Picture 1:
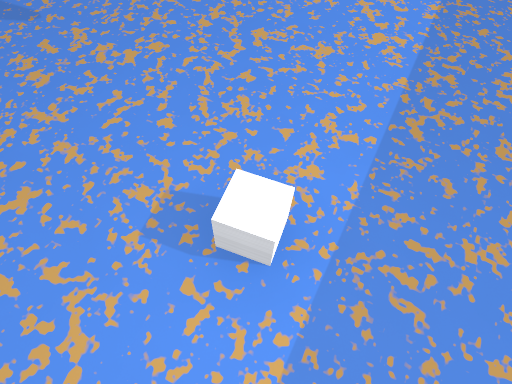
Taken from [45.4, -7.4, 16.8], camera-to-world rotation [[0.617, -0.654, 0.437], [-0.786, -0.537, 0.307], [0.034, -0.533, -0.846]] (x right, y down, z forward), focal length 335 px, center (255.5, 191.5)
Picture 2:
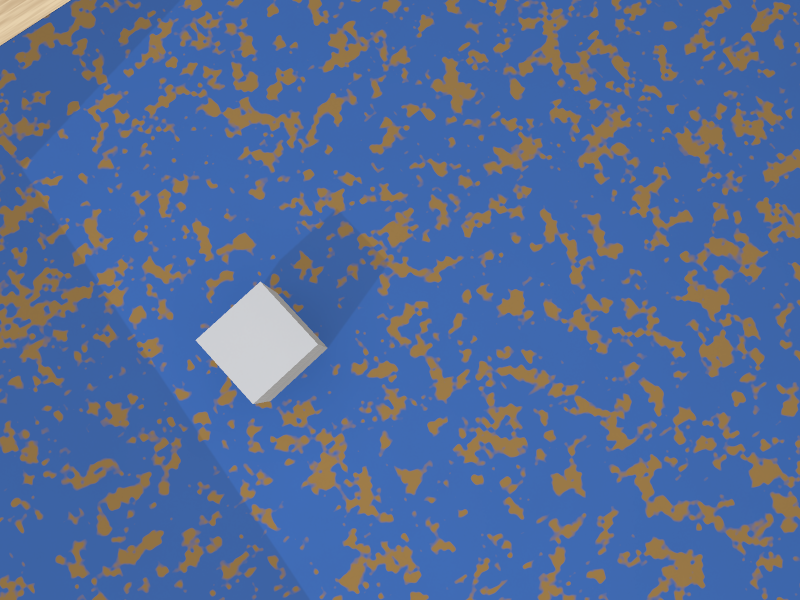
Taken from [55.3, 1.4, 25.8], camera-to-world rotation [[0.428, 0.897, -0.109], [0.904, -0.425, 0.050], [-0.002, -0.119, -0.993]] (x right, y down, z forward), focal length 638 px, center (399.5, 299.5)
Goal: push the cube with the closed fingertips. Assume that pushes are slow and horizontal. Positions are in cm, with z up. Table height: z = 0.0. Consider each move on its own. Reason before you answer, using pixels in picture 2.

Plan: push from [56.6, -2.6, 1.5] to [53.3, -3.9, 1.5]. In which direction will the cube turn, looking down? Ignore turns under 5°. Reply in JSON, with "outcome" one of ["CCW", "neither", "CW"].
Center of mass: [265, 344]
Path: [321, 454] to [253, 388]
Looking along the push, its line passes 1.5 cm left of the center of mass.
Pushing on the left turns it clockwise.
Answer: {"outcome": "CW"}

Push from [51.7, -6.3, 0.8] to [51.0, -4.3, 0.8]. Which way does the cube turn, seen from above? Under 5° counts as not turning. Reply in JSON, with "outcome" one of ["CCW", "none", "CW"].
Center of mass: [265, 344]
Path: [182, 377] to [223, 340]
Looking along the push, its line passes 1.4 cm left of the center of mass.
Pushing on the left turns it clockwise.
Answer: {"outcome": "CW"}

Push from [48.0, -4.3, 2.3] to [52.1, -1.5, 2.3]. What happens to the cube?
Center of mass: [265, 344]
Path: [181, 264] to [294, 332]
Looking along the push, its line passes 1.0 cm left of the center of mass.
Pushing on the left turns it clockwise.
Answer: It slides, and turns clockwise by about 50° (seen from above).

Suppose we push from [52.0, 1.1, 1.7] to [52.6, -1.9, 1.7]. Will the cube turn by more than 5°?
Center of mass: [265, 344]
Path: [356, 301] to [293, 349]
Looking along the push, its line passes 0.8 cm left of the center of mass.
Pushing on the left turns it clockwise.
Answer: Yes
